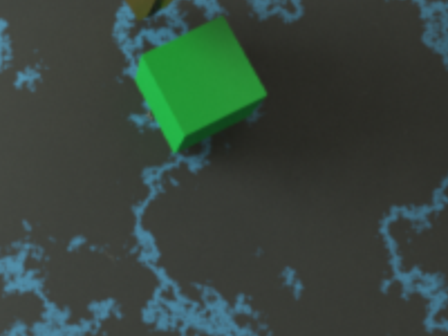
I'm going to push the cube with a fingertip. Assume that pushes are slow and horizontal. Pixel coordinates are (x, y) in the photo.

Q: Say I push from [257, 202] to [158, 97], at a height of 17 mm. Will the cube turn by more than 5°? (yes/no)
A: yes
